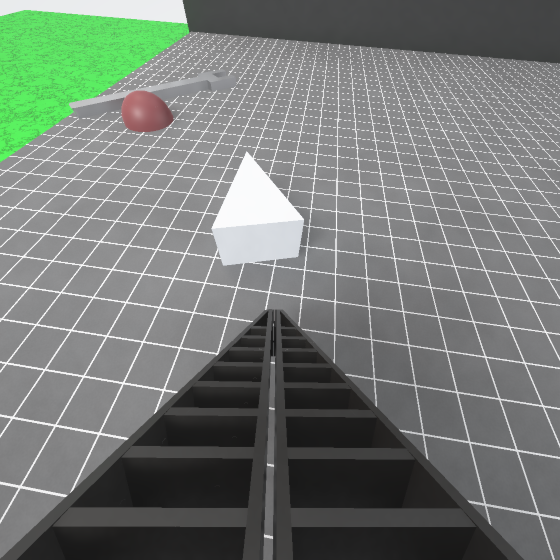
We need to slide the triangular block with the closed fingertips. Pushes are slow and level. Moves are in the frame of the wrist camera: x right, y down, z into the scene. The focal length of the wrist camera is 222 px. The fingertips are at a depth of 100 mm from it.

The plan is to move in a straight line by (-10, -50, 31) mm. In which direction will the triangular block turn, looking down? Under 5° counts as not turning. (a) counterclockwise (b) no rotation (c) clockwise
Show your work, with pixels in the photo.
The push goes from (273, 322) to (257, 228).
In the photo, it goes mostly up.
The center of mass is at (255, 216). Projected to the push's height, it's at (255, 210).
The push's line passes through the center of mass.
Pushing up, through the center of mass, slides it with almost no turn.
Answer: b

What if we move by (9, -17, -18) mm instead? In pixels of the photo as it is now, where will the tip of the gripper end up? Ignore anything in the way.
(296, 287)

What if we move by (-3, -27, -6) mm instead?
(267, 261)

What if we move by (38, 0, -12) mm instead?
(368, 328)

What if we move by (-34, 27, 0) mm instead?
(198, 383)
